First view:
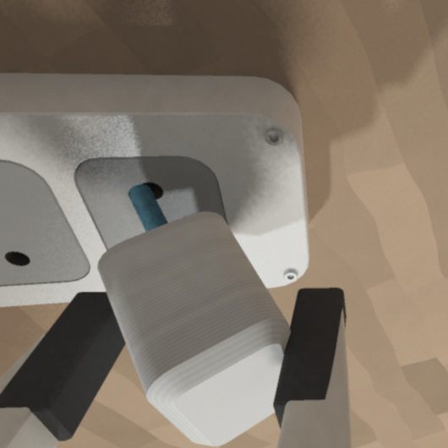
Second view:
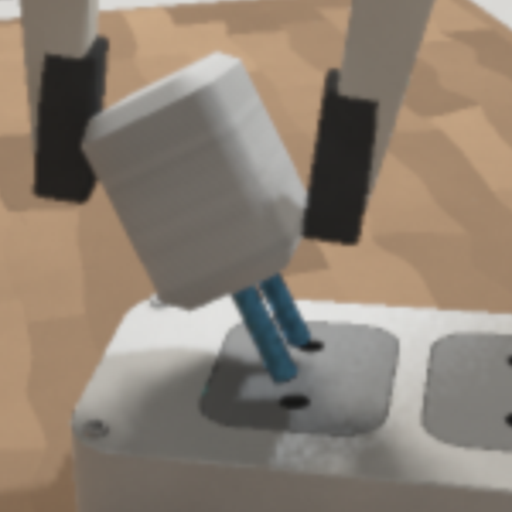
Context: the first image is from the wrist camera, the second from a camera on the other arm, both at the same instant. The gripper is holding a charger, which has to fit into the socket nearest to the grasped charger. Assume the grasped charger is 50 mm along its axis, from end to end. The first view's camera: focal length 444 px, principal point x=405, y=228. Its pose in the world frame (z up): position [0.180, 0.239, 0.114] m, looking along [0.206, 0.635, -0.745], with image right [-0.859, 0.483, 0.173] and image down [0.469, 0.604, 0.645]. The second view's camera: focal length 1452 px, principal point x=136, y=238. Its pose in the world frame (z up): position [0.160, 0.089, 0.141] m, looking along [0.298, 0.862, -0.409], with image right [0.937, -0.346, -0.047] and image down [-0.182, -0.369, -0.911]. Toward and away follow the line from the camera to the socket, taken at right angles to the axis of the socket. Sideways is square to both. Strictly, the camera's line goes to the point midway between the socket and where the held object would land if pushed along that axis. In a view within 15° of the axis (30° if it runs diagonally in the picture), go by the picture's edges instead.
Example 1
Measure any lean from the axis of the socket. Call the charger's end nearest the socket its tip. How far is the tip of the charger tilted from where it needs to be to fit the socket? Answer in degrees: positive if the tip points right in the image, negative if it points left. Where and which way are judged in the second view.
+26°
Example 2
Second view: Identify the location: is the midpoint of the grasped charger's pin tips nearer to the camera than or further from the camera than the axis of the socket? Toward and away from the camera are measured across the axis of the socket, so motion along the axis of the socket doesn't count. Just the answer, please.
nearer
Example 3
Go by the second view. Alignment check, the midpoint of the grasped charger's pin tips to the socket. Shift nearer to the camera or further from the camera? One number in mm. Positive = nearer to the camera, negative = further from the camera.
-4.9
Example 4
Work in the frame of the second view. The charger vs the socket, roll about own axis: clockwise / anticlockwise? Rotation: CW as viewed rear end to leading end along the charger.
anticlockwise
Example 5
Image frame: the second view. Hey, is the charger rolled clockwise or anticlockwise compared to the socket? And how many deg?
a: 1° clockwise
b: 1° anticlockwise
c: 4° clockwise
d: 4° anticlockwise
d
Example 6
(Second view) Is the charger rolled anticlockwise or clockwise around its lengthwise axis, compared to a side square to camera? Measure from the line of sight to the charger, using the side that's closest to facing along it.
clockwise
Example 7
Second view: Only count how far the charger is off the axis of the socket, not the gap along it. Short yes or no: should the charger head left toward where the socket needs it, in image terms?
No
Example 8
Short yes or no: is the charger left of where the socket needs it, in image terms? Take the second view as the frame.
Yes
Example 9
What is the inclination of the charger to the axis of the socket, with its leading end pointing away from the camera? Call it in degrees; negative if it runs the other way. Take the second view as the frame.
-14
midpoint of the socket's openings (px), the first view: x=162, y=222
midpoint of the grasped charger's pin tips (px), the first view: x=154, y=219
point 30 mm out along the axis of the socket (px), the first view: x=126, y=318
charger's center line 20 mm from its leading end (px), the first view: x=185, y=280
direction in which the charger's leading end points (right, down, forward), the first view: [-0.59, -0.66, 0.47]
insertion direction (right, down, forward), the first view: [-0.17, -0.64, 0.74]
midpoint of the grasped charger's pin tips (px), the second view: x=294, y=360
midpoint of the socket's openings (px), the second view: x=302, y=372
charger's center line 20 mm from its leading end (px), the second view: x=239, y=251
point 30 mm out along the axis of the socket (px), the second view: x=302, y=206
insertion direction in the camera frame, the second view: [0.05, 0.91, 0.41]
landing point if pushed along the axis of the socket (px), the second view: x=294, y=387
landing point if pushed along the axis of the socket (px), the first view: x=159, y=206
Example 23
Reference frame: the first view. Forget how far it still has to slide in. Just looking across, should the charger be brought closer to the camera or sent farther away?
farther away
